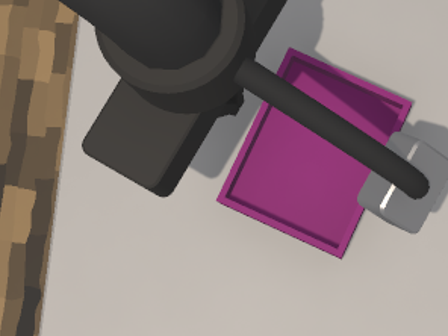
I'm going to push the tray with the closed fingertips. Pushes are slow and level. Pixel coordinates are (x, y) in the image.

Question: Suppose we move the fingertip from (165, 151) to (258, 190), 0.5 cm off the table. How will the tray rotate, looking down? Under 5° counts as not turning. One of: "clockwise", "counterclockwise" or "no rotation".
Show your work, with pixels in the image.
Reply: In the image, it goes mostly right.
The center of mass is at (315, 153).
The push's line passes below the center of mass.
Pushing right, below the center of mass, turns it counterclockwise.
Answer: counterclockwise
